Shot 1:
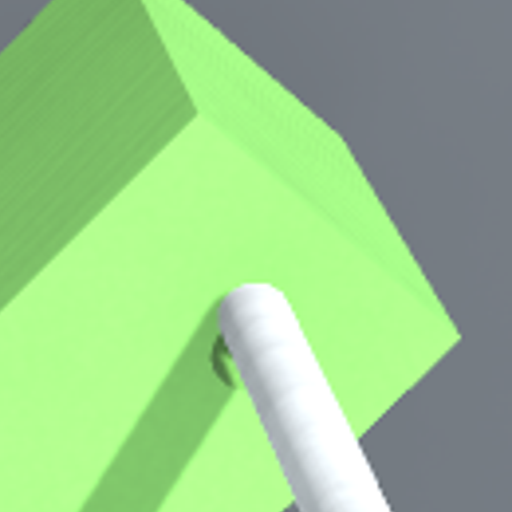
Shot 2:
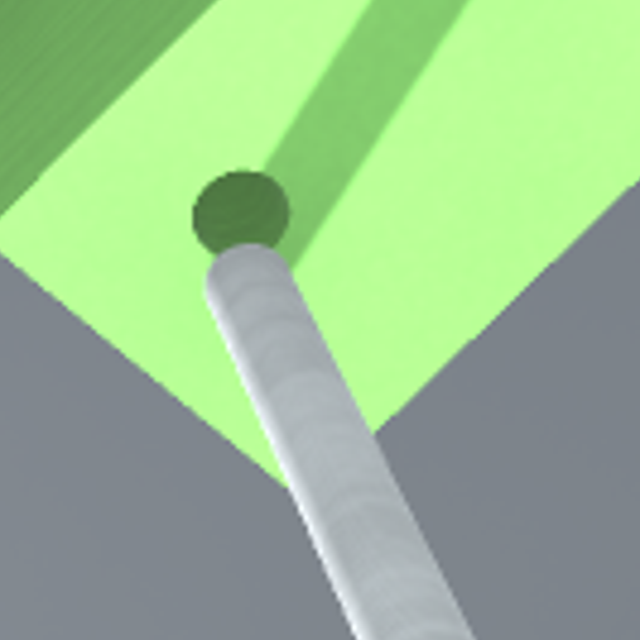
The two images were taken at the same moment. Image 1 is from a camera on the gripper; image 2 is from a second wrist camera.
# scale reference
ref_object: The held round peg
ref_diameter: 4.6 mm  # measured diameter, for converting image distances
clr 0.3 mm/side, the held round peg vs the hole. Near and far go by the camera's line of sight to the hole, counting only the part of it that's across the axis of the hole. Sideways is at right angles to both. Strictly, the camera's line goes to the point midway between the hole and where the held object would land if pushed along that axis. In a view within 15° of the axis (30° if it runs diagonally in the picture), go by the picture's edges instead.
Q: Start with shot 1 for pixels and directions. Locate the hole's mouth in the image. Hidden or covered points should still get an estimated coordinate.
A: [251, 355]
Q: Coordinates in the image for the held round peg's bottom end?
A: [253, 316]
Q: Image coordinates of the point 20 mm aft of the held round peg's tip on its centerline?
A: [329, 478]
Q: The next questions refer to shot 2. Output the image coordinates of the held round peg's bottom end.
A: [247, 284]
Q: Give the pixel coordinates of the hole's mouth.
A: [240, 215]
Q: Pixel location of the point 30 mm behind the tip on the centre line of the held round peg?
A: [394, 596]
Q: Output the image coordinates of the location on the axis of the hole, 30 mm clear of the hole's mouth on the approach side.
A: [386, 514]
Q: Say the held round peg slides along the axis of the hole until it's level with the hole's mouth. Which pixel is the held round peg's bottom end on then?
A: [242, 273]
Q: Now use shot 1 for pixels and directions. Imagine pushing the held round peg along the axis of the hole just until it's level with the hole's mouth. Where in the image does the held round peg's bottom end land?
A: [249, 307]
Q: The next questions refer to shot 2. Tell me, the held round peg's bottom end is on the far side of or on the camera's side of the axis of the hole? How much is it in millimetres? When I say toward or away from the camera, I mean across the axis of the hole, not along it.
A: far side, 3 mm
